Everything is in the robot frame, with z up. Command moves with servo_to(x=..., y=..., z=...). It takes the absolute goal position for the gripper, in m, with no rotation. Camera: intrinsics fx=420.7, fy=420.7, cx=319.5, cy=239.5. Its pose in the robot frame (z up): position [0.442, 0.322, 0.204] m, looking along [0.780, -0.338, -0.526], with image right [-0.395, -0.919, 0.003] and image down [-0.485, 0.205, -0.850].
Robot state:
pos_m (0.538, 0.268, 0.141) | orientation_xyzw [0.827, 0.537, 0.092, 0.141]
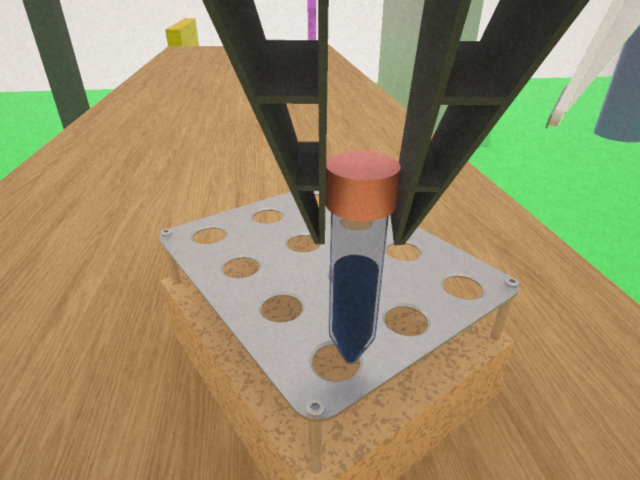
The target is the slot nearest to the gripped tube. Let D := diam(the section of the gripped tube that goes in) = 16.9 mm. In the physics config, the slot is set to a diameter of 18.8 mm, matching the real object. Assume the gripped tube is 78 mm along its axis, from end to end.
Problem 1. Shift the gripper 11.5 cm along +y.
servo_to(x=0.538, y=0.383, z=0.141)
